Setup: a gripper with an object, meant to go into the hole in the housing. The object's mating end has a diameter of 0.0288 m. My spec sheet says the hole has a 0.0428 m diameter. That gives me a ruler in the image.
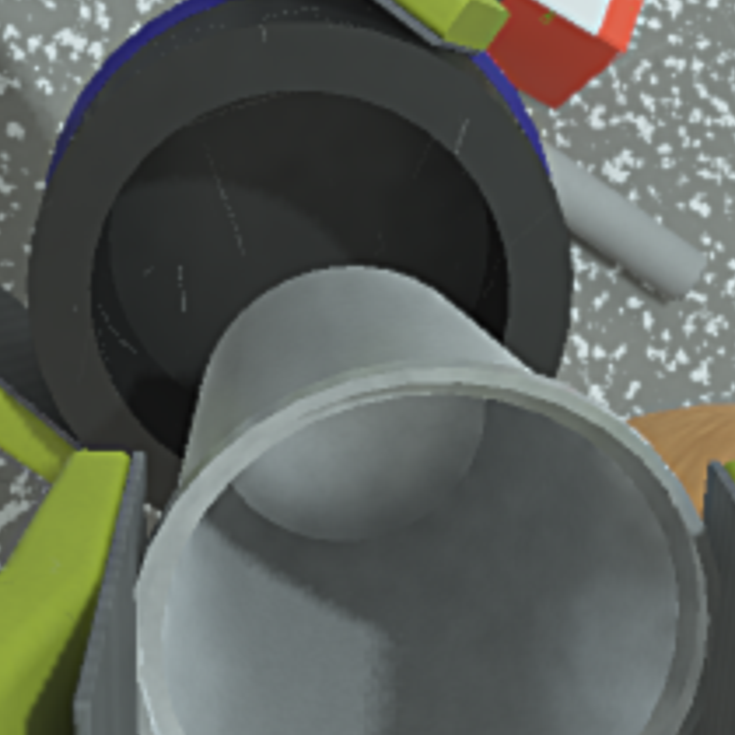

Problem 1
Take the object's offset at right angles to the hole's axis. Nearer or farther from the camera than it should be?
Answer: farther
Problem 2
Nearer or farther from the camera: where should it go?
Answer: nearer
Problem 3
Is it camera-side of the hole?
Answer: No.
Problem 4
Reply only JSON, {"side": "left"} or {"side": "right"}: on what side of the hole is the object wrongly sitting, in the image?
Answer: {"side": "right"}
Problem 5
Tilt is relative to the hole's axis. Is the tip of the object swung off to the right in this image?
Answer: No.
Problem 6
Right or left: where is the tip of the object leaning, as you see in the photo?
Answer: left
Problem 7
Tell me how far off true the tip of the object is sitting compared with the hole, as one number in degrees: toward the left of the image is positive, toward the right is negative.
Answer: 4°
